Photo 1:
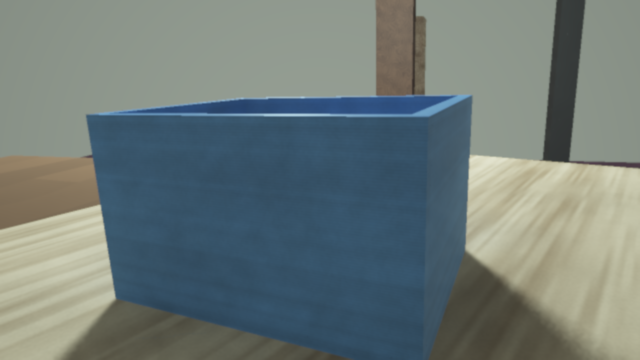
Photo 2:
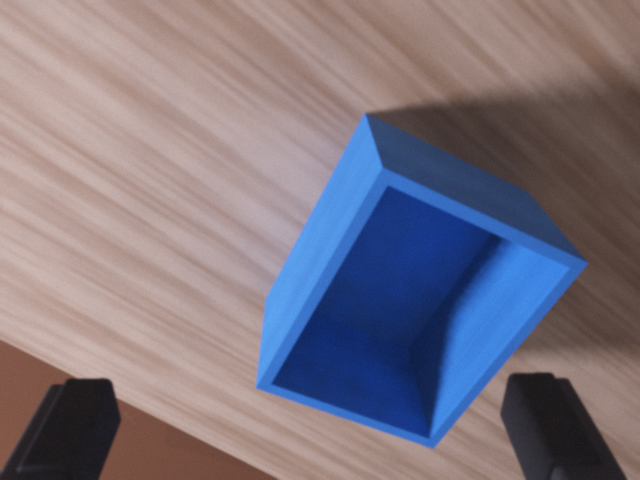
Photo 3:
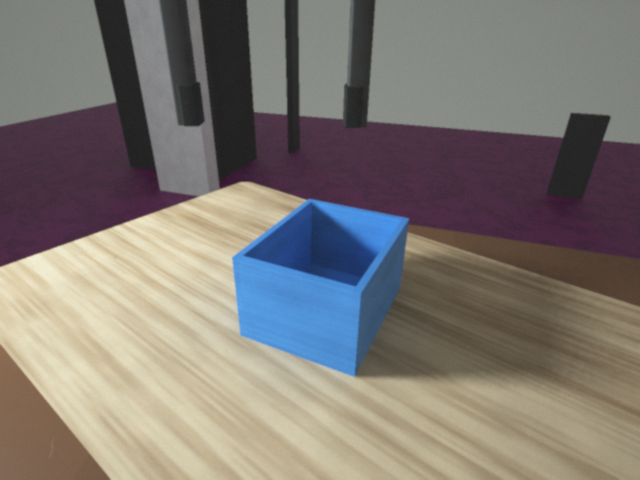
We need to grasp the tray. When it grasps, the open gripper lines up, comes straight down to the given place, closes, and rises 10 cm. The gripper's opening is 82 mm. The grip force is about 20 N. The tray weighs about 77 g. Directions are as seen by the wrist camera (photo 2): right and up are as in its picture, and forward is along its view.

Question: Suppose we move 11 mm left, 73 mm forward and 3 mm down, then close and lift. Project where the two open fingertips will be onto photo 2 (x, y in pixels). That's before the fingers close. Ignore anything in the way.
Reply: (163, 347) and (401, 344)

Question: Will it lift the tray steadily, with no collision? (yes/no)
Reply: yes
